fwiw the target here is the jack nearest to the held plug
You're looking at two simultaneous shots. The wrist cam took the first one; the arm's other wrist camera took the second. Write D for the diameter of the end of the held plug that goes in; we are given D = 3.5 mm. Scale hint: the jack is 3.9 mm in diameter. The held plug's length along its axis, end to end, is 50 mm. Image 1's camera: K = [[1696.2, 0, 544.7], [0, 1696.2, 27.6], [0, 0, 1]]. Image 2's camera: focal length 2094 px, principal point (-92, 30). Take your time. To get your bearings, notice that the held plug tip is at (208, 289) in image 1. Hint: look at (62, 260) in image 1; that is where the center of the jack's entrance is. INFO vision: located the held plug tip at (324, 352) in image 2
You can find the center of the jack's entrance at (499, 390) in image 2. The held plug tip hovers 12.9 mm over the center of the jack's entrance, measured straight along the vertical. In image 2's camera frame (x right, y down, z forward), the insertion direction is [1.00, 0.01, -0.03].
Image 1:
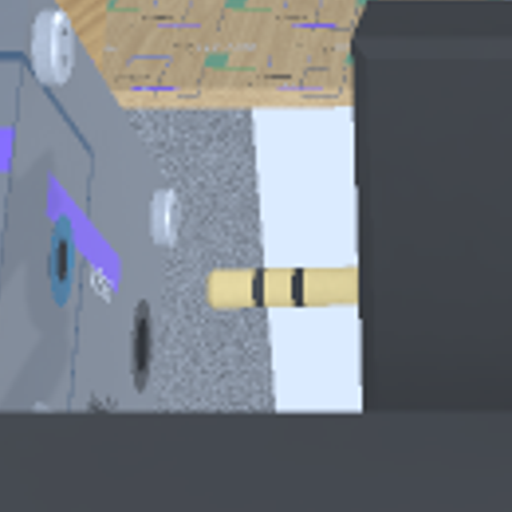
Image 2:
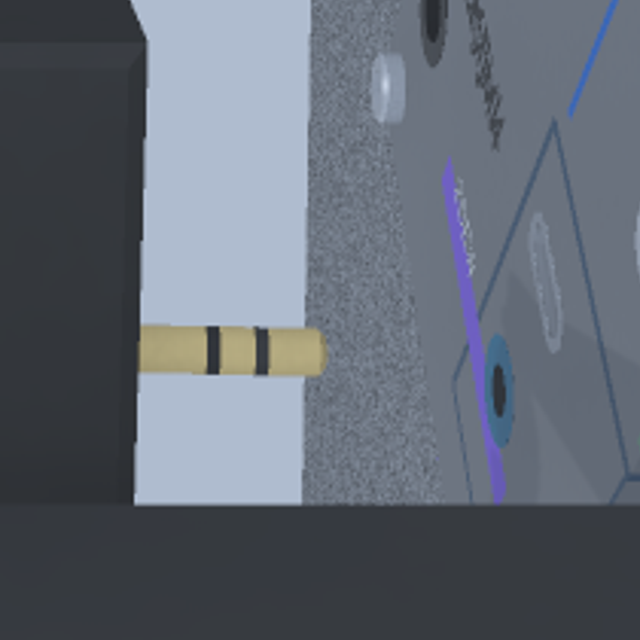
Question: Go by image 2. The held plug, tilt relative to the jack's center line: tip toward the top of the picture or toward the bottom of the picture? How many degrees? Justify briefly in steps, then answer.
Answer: Tip at (324, 352)
10 mm back along its center line: (187, 349)
If it were straight, that would be at (187, 351)
The difference has a component of 1.5 px toward the top of the picture
At about 13.82 px/mm, that's 1.5 / 13.82 = 0.1 mm
Its tail end leans asin(0.1 / 10) = 1° that way, so its tip points toward the bottom of the picture
So: 1 degree down
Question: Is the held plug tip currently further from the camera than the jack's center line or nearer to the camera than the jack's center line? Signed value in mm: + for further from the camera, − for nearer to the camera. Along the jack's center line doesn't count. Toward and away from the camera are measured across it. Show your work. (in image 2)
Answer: Image 2: tip at (324, 352), jack at (499, 390)
Image 1: tip at (208, 289), jack at (62, 260)
Let g be the gap along the axis, d the offset away from image 2's camera, and s the offset downward in image 2
s ≈ -2.6 mm
In image 2 it looks 12.2 mm out along the axis: 0.97 g + 0.24 d = 12.2
In image 1 it looks 2.7 mm across the axis (down is positive): -0.72 d - 0.69 s = 2.7
Solving: g = 12.9 mm, d = -1.3 mm
So: -1.3
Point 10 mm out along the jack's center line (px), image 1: (174, 259)
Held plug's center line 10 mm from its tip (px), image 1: (319, 286)
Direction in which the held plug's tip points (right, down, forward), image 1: [-1.00, 0.01, -0.05]
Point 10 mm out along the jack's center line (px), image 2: (361, 389)
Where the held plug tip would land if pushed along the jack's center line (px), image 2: (502, 354)
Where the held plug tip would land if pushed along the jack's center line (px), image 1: (64, 290)
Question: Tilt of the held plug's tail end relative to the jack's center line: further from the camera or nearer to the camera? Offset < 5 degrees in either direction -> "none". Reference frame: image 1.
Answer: none
